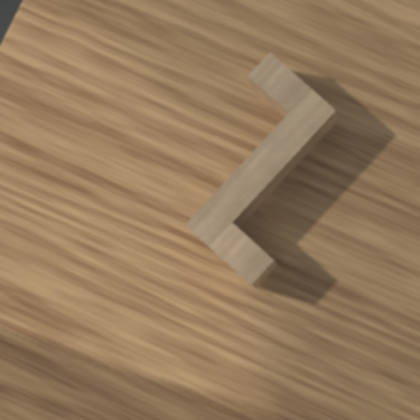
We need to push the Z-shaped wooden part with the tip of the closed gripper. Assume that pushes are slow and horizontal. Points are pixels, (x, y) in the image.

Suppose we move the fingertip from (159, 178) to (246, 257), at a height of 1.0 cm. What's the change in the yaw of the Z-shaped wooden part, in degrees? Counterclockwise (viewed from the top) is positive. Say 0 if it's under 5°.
33
